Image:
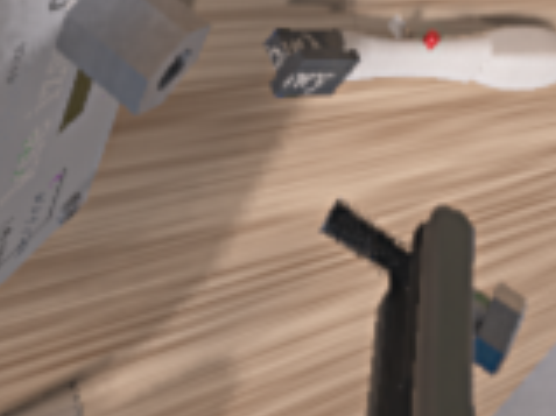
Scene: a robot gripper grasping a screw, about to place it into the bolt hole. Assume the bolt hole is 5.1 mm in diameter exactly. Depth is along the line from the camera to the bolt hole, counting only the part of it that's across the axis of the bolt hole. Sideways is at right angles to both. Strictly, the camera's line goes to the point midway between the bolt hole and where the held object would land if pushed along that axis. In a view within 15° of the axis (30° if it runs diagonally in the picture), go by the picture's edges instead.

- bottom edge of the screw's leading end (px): (318, 233)
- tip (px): (329, 214)
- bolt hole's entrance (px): (174, 69)
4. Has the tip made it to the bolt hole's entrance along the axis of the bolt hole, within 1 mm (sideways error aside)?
no
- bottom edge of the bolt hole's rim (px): (158, 89)
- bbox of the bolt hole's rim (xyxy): [157, 48, 191, 89]
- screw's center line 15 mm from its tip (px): (454, 299)
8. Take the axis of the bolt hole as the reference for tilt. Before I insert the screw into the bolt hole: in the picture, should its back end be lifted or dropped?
Dropped
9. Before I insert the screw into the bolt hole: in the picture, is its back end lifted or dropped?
Lifted
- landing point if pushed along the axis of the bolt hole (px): (163, 78)
